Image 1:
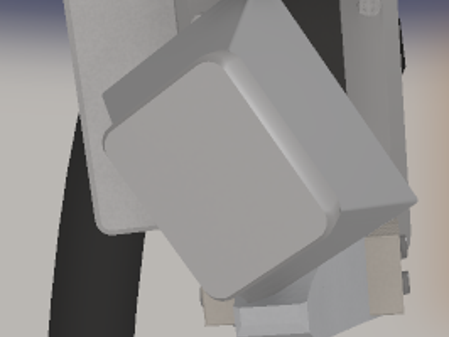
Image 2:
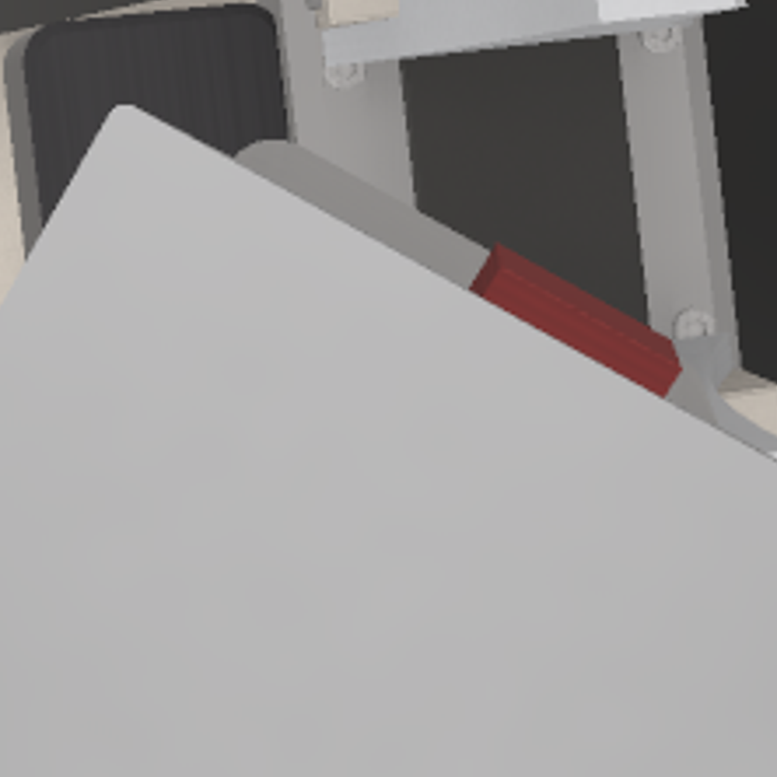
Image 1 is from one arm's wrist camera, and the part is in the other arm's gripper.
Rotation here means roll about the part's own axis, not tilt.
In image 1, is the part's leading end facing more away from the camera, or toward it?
toward
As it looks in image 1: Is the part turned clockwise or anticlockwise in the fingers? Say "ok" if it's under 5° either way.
anticlockwise
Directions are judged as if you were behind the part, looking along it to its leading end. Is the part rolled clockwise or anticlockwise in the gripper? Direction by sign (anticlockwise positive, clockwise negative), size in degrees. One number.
-30
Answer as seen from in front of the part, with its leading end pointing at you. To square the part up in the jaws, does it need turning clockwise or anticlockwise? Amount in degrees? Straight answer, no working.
30° clockwise
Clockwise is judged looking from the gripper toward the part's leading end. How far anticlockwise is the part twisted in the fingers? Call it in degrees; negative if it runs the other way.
-30
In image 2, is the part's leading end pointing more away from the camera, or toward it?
away
